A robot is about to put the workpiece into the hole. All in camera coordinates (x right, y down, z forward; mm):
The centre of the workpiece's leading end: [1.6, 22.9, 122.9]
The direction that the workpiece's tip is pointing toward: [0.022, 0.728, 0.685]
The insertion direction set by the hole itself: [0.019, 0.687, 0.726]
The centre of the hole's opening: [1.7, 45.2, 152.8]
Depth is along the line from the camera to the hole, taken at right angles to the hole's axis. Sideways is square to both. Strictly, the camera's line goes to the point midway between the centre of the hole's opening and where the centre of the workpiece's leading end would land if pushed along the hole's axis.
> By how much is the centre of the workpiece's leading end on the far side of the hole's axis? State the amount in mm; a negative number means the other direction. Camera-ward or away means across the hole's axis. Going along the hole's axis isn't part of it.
-4.4
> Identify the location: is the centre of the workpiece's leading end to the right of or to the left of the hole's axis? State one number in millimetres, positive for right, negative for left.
0.6
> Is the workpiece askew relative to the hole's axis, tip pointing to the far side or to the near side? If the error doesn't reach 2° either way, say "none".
near side
